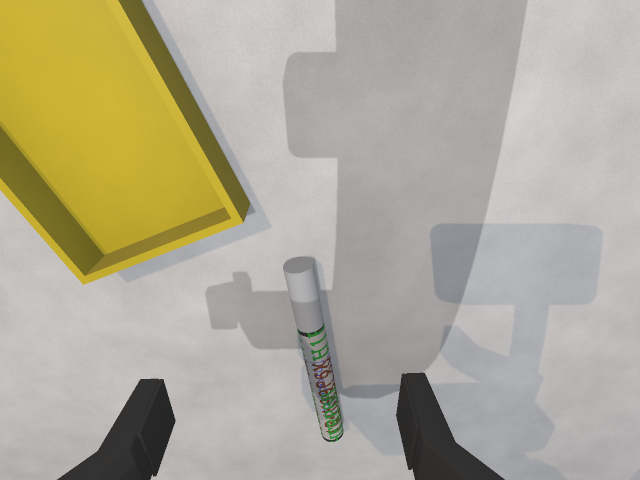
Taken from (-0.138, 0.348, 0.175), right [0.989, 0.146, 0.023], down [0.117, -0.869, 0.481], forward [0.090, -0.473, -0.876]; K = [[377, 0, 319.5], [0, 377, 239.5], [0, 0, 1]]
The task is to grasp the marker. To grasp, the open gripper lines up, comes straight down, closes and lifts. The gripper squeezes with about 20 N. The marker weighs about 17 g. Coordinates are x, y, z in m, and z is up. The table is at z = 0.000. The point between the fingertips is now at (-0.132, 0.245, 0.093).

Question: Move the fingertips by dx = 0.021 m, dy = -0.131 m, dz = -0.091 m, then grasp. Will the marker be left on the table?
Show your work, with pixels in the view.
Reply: Open fingertips: (250, 417) and (354, 414)
Their height above the table: 0.003 m
Way in: clear.
The fingers overlap it by 0.014 m from their tips.
Width at the pads: 0.016 m
Once gripped, the pads press on it head-on.
Weight: about 17 g
Center of mass: (317, 359), 0.061 m horizontally from the middle of where it's gripped
The pads can hold that.
Answer: No.

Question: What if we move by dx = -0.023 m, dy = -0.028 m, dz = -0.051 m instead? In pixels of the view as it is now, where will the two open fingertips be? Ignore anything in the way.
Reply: (158, 343) and (314, 339)

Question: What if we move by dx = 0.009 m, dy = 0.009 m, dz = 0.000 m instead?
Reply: (198, 383) and (433, 378)

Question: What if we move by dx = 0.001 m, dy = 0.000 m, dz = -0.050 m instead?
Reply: (209, 302) and (377, 299)

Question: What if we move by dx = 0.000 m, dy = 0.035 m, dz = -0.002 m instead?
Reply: (166, 310) and (427, 305)
